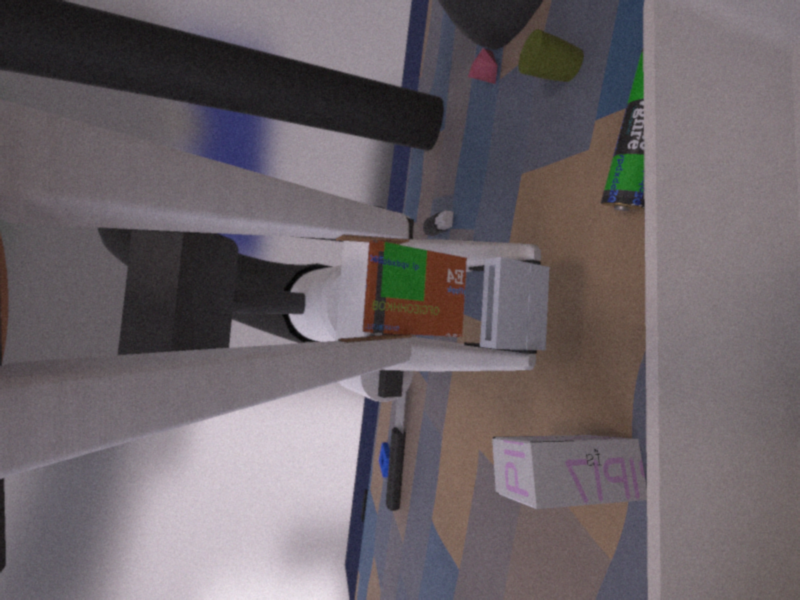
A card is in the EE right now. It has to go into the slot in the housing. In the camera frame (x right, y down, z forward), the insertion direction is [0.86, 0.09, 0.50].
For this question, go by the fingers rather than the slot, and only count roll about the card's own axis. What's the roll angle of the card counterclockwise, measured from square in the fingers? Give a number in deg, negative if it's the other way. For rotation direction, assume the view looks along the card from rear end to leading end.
0.0
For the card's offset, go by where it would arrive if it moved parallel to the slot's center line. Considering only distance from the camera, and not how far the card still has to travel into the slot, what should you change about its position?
Move it farther from the camera
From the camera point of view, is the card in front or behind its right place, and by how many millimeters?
In front, 1.3 mm
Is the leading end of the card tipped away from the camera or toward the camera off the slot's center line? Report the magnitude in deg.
toward, 0.1°
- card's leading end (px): (462, 297)
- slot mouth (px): (490, 302)
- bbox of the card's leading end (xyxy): [458, 257, 467, 337]
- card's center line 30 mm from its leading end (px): (373, 286)
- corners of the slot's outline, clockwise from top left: (489, 265), (495, 264), (491, 341), (485, 340)
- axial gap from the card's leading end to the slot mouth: 12.7 mm
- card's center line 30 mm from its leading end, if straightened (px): (374, 286)
